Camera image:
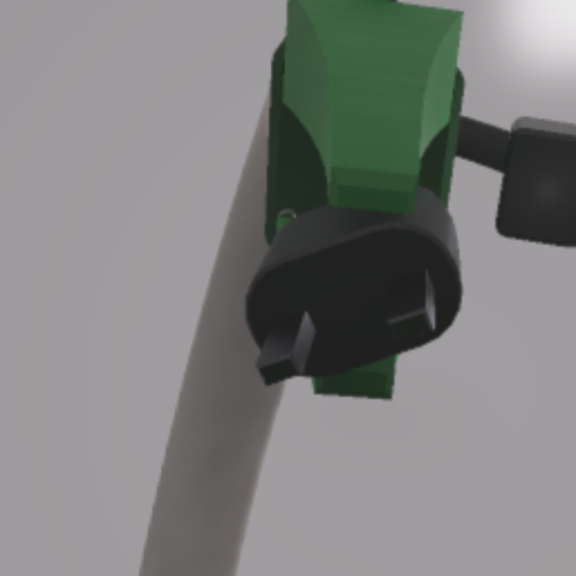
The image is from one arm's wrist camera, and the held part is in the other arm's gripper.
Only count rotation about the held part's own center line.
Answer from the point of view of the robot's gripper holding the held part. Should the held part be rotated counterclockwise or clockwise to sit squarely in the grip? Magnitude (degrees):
27° counterclockwise
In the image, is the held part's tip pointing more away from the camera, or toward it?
Toward
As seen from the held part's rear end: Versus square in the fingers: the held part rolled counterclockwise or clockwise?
Clockwise
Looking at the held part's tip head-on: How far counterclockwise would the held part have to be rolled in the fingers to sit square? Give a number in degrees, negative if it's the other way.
-27
